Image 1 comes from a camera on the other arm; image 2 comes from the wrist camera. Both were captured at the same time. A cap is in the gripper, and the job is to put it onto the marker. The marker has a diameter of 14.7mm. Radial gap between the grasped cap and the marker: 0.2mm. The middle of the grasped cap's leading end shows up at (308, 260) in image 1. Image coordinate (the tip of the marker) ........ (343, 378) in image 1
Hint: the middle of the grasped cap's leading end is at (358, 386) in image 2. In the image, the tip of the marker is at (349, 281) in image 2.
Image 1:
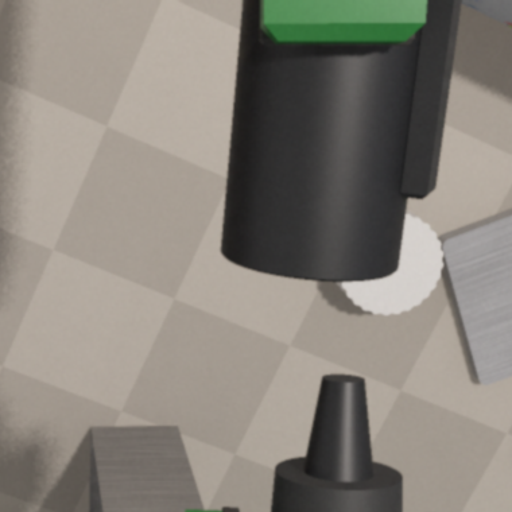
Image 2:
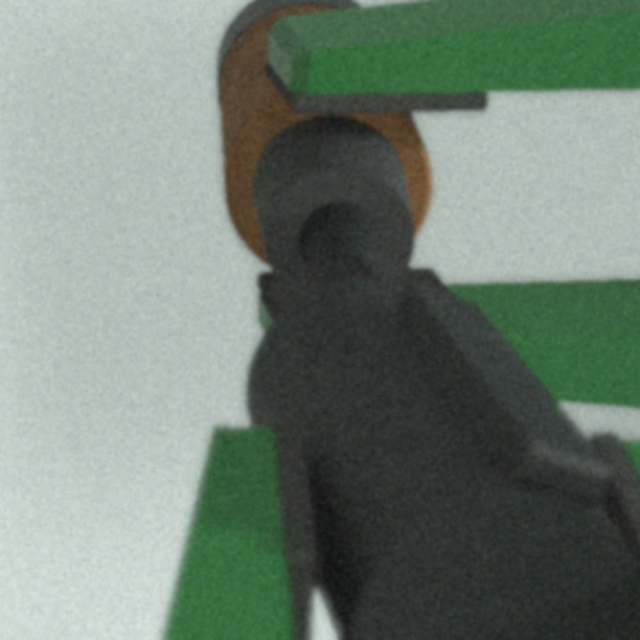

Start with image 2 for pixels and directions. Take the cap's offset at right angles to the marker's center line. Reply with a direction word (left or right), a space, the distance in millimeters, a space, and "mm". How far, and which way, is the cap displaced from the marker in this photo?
left 1.0 mm

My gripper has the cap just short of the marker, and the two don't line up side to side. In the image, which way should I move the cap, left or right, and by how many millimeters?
Right, 1.0 mm

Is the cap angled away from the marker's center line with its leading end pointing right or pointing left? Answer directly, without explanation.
left

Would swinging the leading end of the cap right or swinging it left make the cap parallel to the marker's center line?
right

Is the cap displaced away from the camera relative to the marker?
Yes

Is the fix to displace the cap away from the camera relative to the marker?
No

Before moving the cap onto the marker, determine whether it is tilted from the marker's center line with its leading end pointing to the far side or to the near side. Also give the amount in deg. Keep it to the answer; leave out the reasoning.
1° to the far side

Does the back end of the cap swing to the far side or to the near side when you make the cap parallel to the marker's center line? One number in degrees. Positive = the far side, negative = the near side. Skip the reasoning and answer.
+1
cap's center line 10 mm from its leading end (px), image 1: (319, 162)
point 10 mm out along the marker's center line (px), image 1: (348, 281)
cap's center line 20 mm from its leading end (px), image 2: (420, 494)
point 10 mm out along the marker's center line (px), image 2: (359, 326)
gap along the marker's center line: 12.1 mm
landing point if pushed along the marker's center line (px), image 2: (346, 328)
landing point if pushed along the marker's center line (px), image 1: (302, 376)
